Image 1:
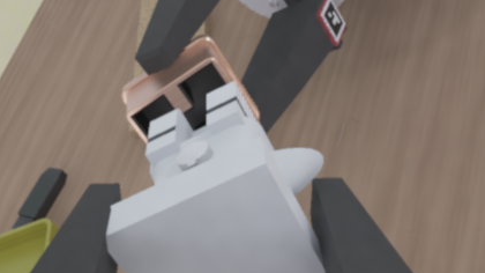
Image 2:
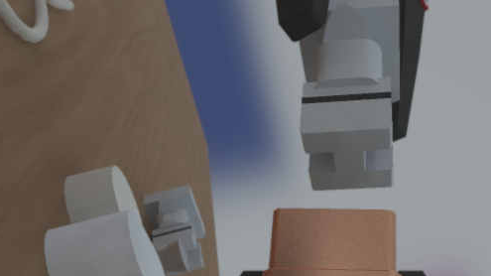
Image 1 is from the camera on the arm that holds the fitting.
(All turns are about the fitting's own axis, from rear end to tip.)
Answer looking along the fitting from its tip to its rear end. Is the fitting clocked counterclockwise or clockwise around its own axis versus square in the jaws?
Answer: Clockwise
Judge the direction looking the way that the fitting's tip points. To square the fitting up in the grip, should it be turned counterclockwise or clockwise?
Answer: Clockwise
